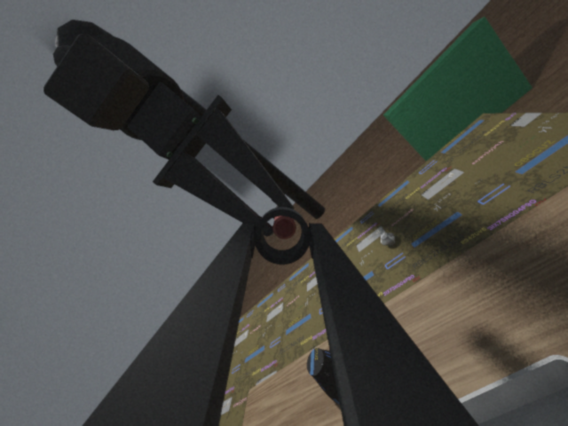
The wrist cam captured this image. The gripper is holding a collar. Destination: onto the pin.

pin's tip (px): (284, 228)
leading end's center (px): (282, 231)
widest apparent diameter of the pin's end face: 19 px
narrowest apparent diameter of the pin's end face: 18 px
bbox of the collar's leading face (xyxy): [257, 206, 307, 255]
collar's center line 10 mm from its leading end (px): (282, 235)
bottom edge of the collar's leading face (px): (282, 255)
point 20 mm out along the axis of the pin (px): (284, 234)
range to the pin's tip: 14.2 cm
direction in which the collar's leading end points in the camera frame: [0.00, -0.11, 0.99]

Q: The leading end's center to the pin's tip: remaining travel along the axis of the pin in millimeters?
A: Unclear from nearly end-on: roughly 8 to 24 mm. A look from the side would help.
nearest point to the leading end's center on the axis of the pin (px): (284, 234)
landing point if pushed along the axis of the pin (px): (282, 225)
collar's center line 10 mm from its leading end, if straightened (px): (282, 235)

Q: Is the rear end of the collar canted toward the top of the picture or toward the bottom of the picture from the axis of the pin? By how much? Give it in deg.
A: 0°
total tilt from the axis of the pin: 0°
